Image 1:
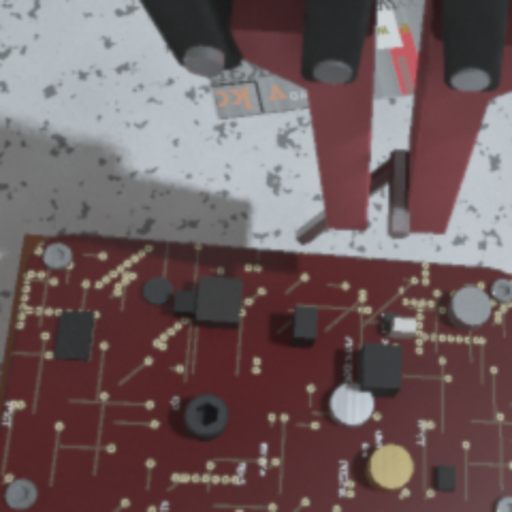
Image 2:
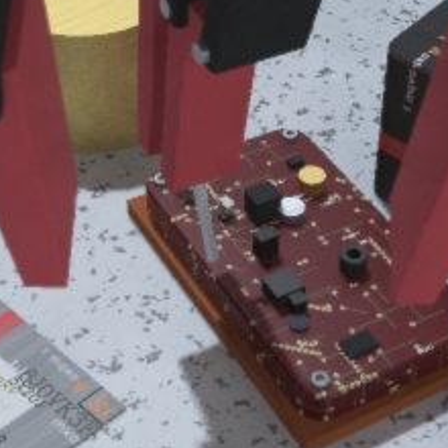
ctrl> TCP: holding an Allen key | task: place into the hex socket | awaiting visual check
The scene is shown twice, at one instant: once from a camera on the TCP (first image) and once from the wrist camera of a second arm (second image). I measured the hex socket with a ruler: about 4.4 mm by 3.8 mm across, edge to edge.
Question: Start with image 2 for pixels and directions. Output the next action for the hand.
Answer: Swing the Allen key's tail end 11° right and 16° towards the camera, pivoting on its tip. Shift the Allen key 36.7 mm right and 5.8 mm away from the camera. Then guide it straight in.
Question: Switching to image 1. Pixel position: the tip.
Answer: (302, 237)
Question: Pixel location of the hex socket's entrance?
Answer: (206, 414)
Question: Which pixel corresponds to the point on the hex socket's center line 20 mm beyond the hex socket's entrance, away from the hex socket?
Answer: (212, 386)
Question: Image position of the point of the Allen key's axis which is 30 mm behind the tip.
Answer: (379, 178)
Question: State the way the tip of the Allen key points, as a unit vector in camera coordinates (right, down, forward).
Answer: [-0.54, 0.37, 0.76]
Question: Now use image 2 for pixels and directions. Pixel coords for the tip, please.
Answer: (214, 259)
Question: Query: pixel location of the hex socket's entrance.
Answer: (353, 253)
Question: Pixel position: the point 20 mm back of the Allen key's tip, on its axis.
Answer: (199, 190)
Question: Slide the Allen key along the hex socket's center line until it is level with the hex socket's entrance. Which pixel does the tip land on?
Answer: (214, 263)
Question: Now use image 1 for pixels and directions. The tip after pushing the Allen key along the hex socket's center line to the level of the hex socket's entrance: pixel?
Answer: (301, 240)
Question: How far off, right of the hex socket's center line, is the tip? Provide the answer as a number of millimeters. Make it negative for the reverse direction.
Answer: 8.1
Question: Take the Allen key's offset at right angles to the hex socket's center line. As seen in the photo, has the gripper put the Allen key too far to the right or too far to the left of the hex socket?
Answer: It has put it too far to the right.
